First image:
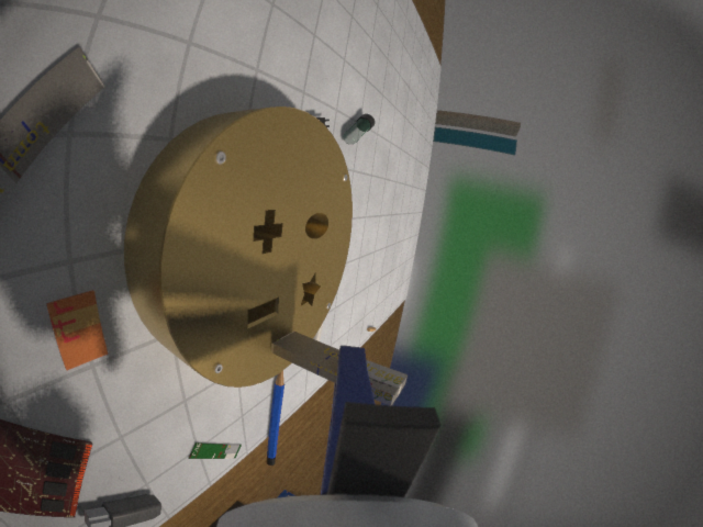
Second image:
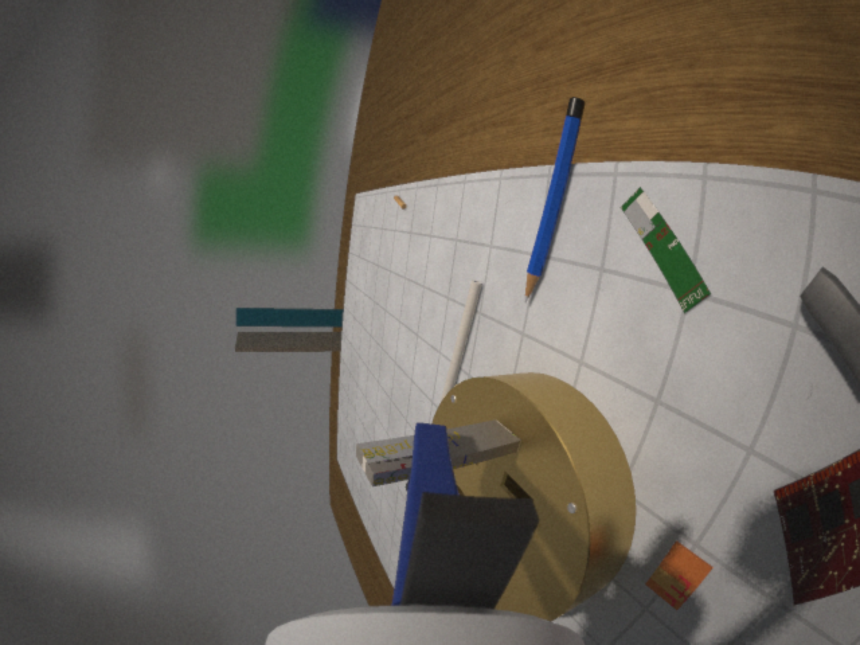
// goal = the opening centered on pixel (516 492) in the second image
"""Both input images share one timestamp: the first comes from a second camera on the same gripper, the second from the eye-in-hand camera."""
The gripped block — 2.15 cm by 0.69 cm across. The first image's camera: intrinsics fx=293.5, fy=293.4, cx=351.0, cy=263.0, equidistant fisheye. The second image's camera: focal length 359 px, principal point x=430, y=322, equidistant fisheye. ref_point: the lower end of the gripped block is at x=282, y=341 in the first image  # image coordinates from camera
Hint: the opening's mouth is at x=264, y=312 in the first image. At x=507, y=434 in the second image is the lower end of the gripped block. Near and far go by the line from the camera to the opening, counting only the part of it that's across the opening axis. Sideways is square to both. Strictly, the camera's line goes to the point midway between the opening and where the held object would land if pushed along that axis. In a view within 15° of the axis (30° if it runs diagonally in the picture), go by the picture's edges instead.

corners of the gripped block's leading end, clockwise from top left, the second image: x=496, y=420, x=521, y=440, x=518, y=450, x=494, y=429
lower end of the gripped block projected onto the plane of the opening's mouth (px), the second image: x=508, y=434
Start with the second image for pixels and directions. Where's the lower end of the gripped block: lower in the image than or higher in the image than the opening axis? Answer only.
higher
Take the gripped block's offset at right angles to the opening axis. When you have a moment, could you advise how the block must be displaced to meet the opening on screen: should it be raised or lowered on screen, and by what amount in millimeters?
Lowered, 31.0 mm
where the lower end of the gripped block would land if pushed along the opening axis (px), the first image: x=282, y=340
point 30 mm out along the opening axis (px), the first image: x=310, y=331
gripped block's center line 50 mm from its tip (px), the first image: x=354, y=372
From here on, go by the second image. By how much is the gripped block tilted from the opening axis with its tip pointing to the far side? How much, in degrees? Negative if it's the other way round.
1
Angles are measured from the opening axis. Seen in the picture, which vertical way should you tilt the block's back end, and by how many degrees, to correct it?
Up, 2°
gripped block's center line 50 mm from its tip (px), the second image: x=421, y=454
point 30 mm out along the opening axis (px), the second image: x=467, y=507
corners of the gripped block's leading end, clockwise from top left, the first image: x=271, y=343, x=293, y=331, x=292, y=339, x=271, y=351
